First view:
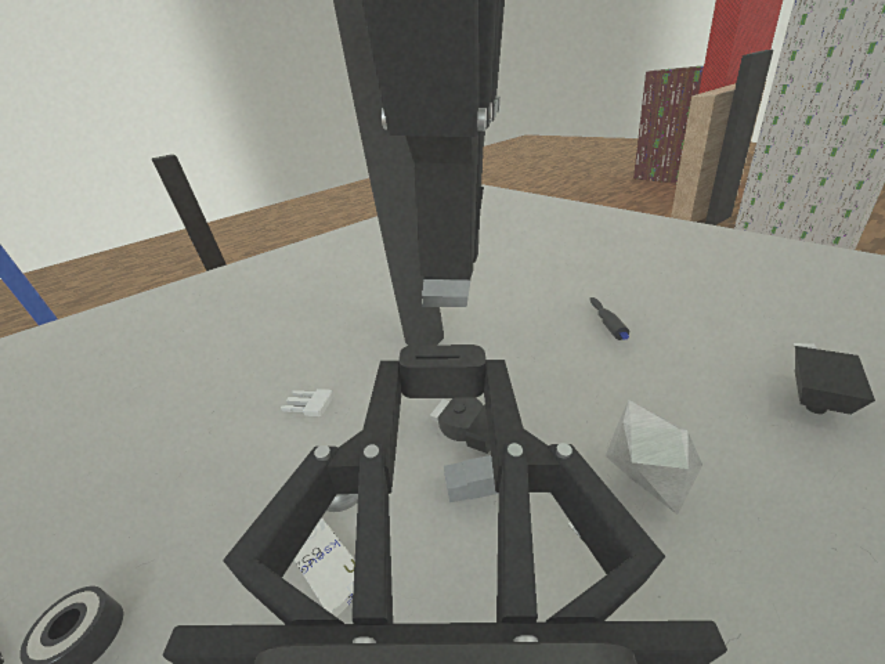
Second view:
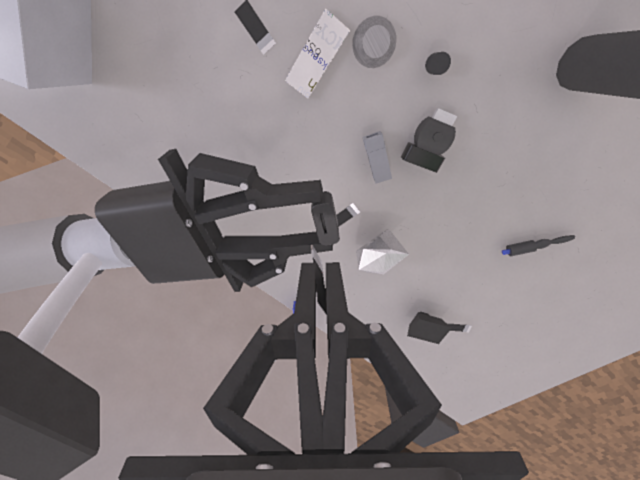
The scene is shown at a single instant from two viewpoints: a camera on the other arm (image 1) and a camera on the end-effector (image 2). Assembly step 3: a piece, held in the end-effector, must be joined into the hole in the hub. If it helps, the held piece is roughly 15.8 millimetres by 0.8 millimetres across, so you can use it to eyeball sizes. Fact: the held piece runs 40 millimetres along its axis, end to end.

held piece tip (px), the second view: (316, 253)
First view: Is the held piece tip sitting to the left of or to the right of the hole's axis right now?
right
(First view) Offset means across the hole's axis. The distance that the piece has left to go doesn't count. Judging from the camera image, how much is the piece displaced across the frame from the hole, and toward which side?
3 mm toward the right
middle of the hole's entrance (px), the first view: (437, 356)
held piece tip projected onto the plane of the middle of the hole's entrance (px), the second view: (316, 228)
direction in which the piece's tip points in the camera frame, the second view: [-0.10, -0.69, 0.72]
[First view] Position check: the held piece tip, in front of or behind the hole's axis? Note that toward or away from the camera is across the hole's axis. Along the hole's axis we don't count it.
in front
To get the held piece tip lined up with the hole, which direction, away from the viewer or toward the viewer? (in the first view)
away
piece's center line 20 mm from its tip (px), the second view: (319, 279)
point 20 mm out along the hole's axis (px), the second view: (324, 242)
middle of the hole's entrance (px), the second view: (323, 223)
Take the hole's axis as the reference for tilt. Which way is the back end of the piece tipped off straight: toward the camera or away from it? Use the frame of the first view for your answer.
The back end is tipped away from the camera.
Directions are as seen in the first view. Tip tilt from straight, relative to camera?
4° toward the camera.
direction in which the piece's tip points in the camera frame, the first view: [-0.10, 0.87, 0.48]
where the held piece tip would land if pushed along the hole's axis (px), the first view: (444, 365)
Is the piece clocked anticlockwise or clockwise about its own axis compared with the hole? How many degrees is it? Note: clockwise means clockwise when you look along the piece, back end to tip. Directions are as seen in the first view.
10° anticlockwise
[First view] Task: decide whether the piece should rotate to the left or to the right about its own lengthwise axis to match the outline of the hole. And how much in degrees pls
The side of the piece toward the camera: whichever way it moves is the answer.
10° left
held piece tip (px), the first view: (444, 306)
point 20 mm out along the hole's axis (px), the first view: (436, 312)
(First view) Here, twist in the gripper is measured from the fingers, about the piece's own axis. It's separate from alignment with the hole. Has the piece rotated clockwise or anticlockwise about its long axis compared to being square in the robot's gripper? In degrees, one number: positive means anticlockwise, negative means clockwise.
+20
